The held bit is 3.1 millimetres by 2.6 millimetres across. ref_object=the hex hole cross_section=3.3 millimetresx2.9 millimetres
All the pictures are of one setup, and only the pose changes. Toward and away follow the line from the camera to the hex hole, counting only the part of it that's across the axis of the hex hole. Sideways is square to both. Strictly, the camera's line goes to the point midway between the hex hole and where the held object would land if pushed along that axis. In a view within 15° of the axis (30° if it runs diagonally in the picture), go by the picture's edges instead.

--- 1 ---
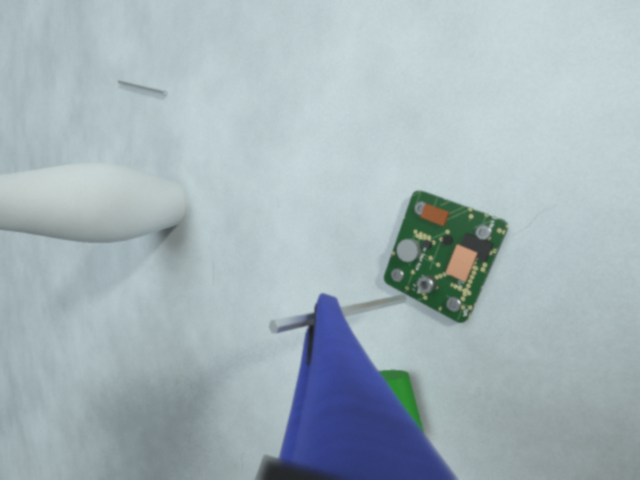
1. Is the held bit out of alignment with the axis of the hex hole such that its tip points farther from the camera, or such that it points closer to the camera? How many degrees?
farther, 4°

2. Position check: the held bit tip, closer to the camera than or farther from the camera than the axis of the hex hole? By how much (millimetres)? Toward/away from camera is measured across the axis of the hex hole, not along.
farther, 5 mm

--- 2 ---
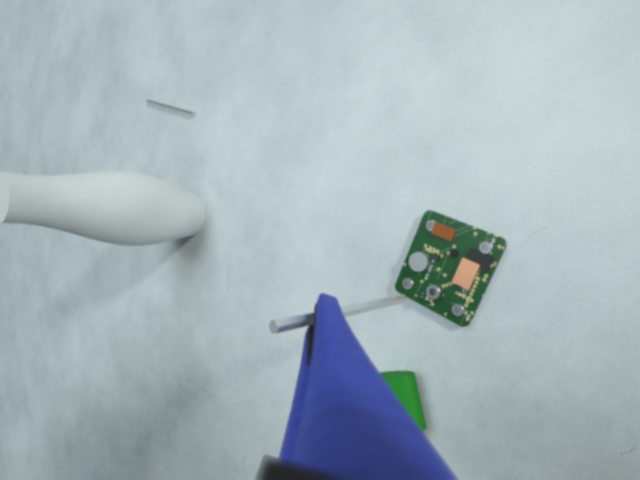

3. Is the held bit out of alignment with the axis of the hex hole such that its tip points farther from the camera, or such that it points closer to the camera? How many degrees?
0°

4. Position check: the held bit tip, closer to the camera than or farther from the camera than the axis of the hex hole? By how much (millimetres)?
0 mm

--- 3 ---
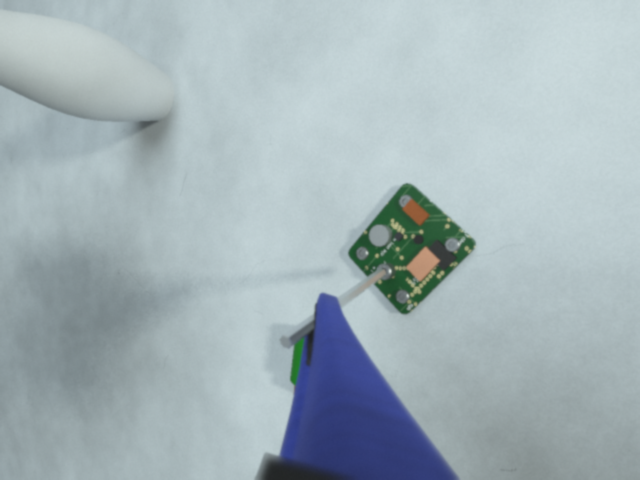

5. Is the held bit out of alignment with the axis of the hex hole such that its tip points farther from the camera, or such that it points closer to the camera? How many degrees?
farther, 5°

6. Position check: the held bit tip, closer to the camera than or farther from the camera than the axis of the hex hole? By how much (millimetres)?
closer, 3 mm

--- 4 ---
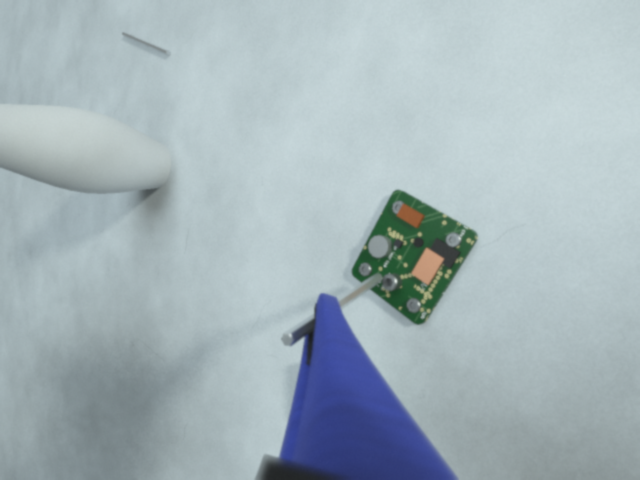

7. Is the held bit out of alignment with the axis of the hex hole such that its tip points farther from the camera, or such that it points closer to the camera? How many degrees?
farther, 10°

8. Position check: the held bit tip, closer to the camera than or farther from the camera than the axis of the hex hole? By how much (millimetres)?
farther, 2 mm

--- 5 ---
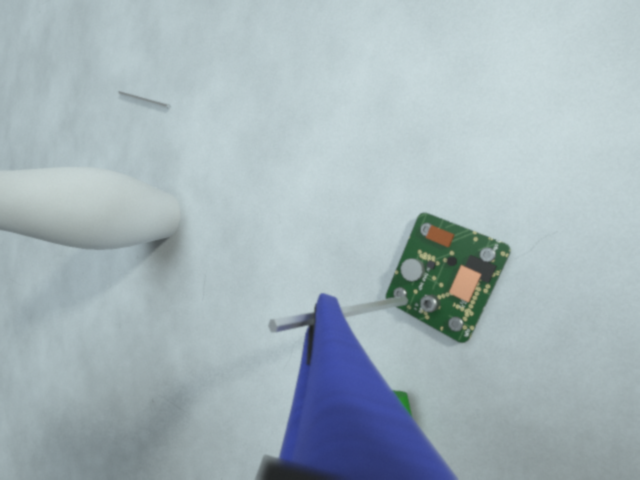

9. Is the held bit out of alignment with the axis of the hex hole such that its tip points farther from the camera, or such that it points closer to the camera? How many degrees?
closer, 2°

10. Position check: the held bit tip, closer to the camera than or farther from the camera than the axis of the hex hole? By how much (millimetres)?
farther, 4 mm

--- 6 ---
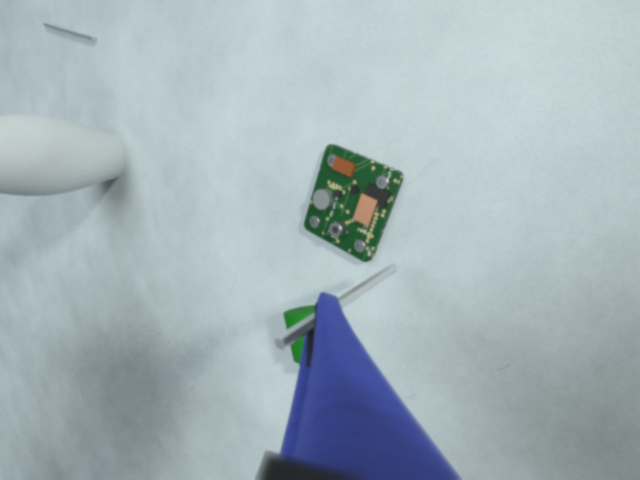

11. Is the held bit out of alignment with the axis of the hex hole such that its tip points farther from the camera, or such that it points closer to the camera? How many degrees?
farther, 2°

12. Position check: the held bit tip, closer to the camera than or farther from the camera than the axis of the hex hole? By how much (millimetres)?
closer, 20 mm

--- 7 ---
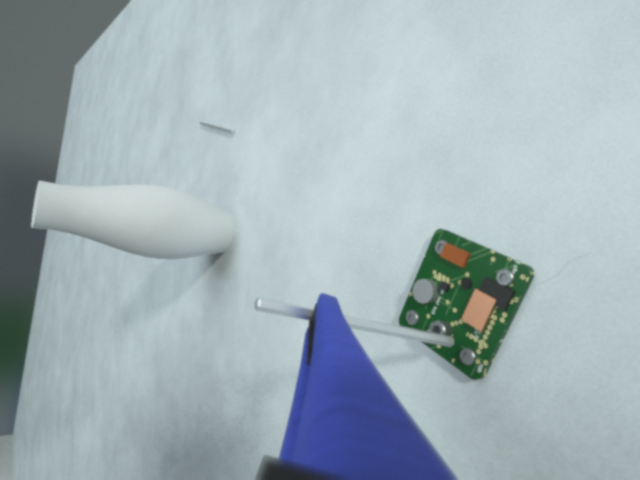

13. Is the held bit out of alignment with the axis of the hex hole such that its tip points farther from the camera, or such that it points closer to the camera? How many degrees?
closer, 8°

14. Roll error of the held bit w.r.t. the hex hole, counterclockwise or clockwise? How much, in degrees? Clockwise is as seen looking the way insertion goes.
clockwise, 24°

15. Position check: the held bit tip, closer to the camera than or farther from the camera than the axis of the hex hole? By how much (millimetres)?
closer, 5 mm
